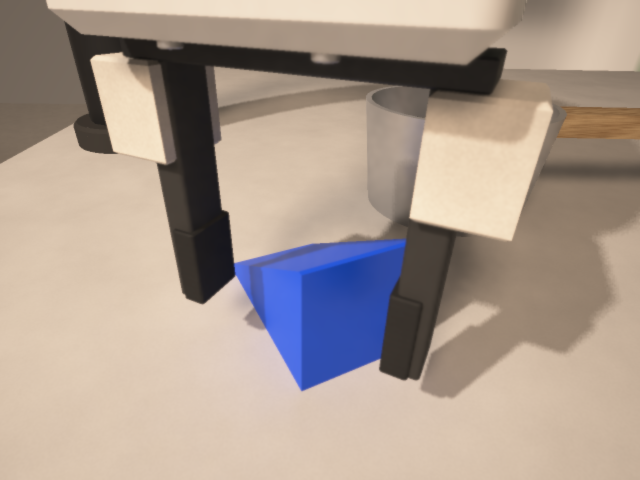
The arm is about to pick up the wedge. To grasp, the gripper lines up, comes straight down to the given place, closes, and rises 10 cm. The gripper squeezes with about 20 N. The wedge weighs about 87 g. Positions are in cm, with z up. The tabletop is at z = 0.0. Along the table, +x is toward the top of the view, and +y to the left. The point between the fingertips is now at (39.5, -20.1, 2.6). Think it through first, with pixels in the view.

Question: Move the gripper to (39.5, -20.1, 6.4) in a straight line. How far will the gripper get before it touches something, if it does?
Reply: Path of the gripper's tip: (297, 317) to (296, 214)
Height above the table: 2.6 cm to 6.4 cm
Nothing is in the way.
Answer: All the way
